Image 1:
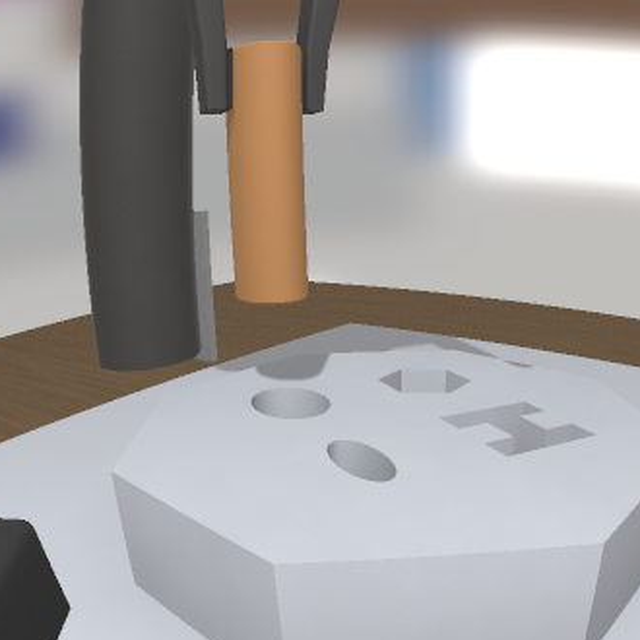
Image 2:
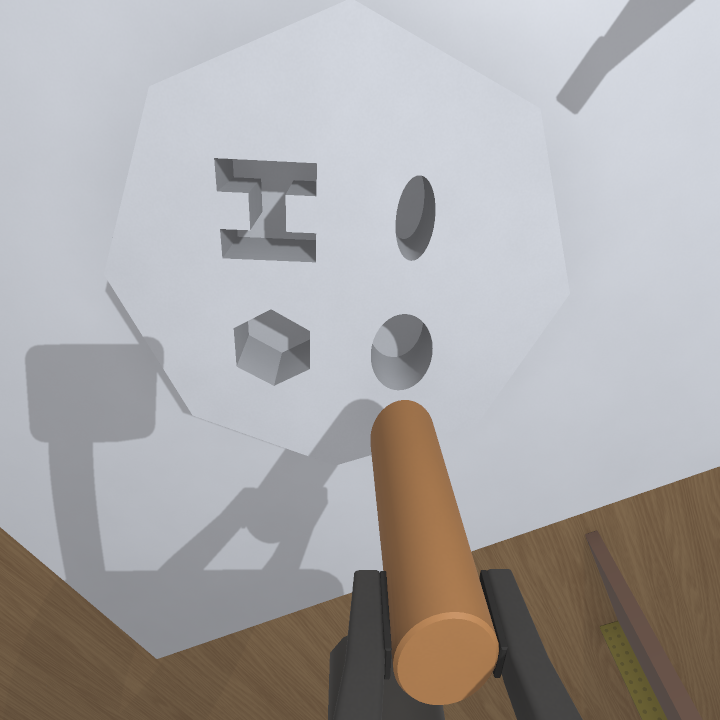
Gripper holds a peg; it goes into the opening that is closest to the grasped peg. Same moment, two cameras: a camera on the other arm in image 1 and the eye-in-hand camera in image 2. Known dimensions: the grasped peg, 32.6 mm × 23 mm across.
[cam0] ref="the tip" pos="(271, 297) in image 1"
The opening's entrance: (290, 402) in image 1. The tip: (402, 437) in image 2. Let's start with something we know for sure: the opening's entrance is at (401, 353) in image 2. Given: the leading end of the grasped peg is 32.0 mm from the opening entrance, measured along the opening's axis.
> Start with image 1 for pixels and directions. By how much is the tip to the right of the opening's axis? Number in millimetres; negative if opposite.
-4.2
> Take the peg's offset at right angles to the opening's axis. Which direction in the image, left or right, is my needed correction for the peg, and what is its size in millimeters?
Right, 4.2 mm
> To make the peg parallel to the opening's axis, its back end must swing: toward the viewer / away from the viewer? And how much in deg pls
1.3 degrees away
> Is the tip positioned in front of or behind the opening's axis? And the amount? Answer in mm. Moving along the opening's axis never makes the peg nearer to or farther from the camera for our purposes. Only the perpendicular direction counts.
16.6 mm behind
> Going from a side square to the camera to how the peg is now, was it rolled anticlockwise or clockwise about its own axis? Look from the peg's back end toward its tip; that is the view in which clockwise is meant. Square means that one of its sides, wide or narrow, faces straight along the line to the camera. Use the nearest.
anticlockwise
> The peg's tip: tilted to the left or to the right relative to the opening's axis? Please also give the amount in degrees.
0.9 degrees right
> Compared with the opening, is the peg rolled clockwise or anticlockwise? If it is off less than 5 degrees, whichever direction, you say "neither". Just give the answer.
neither
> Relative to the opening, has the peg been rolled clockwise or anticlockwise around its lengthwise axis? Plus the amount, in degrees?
2.8 degrees anticlockwise
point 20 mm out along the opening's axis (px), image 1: (286, 342)
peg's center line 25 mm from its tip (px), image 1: (267, 223)
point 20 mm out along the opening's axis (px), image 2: (406, 379)
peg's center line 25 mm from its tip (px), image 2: (411, 484)
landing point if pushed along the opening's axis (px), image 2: (394, 390)
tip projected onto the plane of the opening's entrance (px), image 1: (276, 388)
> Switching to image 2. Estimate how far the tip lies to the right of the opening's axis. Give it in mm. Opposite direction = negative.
-5.2
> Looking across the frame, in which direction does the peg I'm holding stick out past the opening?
To the left.
